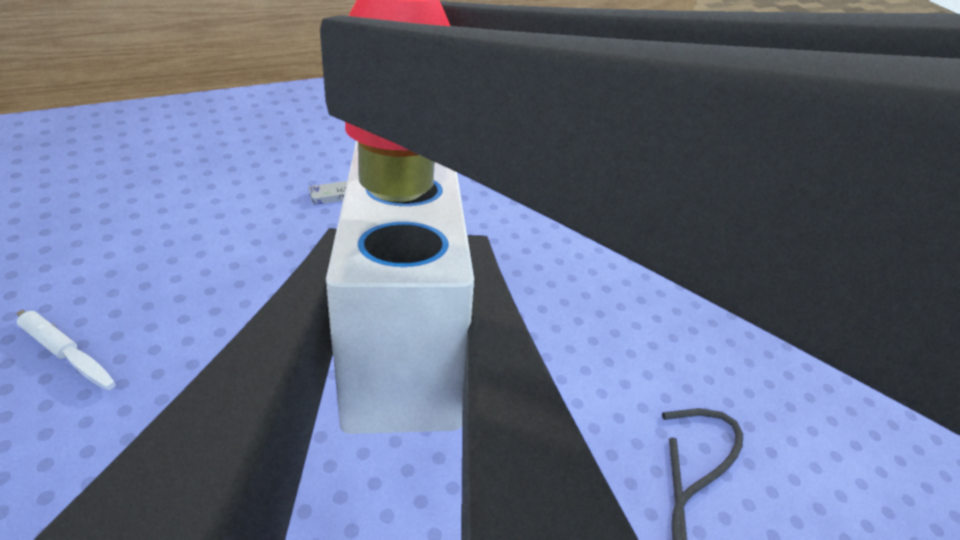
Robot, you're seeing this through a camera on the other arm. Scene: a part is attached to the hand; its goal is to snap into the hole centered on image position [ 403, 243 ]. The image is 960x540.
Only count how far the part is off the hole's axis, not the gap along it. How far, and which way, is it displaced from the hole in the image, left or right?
2 mm left

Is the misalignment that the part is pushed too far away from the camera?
Yes

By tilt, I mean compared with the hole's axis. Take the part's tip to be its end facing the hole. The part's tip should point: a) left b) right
b

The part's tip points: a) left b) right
a

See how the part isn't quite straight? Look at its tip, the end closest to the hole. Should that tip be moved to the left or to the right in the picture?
Right
